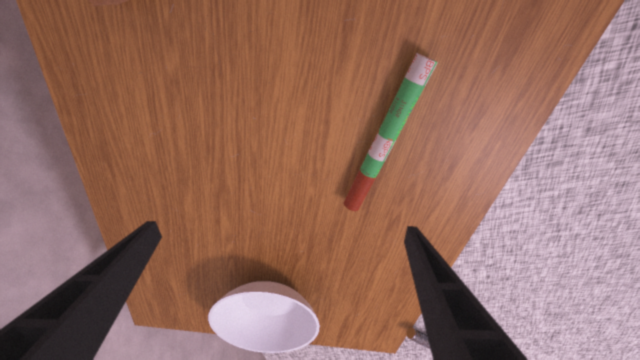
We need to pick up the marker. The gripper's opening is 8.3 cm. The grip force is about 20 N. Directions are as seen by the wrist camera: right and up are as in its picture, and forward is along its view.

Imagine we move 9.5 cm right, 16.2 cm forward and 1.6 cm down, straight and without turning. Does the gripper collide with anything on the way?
No.
